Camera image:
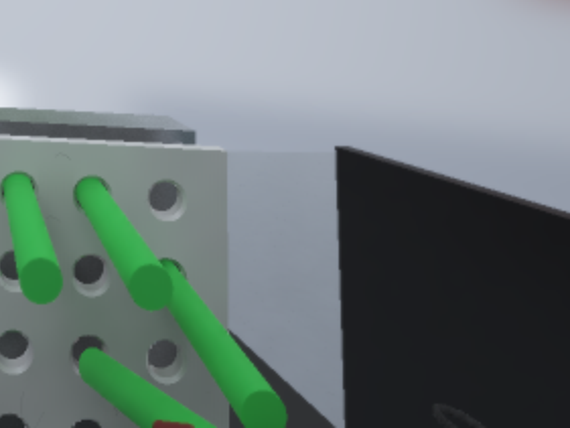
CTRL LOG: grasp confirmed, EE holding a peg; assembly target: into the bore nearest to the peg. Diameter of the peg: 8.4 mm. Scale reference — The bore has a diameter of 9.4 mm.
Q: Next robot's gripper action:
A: Tilt the peg's rear end 18.4° to the left and 10.2° away from the viewer, pivoting on its leading end. Then guide it straight in.

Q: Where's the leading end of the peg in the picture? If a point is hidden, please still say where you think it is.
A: (93, 366)

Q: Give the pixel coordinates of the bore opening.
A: (89, 356)

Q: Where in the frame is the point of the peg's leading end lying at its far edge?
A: (99, 383)

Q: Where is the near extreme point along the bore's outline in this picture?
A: (83, 339)

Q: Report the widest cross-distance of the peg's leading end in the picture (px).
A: 38 px

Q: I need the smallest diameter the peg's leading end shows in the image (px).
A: 29 px

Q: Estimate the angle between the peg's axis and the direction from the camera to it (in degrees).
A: 28.5°

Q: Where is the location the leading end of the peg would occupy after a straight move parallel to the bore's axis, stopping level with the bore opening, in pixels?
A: (89, 356)

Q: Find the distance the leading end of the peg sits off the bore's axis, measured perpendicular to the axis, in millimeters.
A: 0.2 mm
